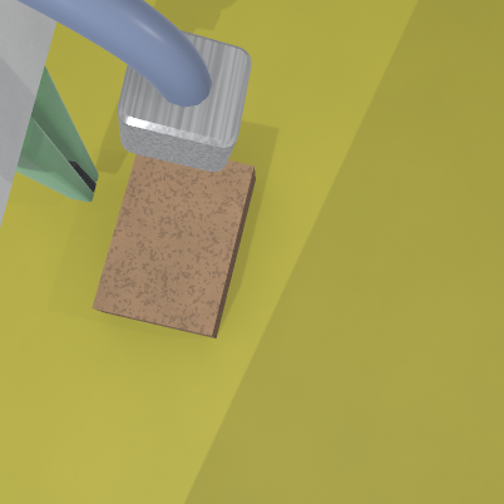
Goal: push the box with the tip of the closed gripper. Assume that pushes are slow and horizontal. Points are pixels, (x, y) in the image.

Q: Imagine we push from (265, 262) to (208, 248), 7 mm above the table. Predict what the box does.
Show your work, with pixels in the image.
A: In the image, it goes mostly left.
The center of mass is at (178, 240).
The push's line passes through the center of mass.
Pushing left, through the center of mass, slides it with almost no turn.
Answer: It slides along with almost no turn.
